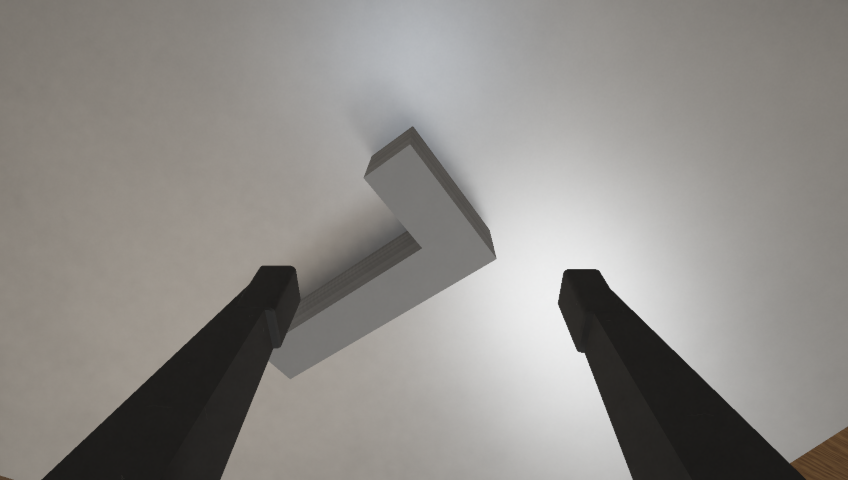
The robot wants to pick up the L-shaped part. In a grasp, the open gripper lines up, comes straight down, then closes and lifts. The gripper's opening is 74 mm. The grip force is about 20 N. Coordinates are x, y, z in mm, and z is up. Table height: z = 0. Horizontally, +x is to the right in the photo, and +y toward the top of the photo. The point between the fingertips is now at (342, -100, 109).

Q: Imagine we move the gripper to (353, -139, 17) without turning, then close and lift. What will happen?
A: It's held firmly, and lifts cleanly.
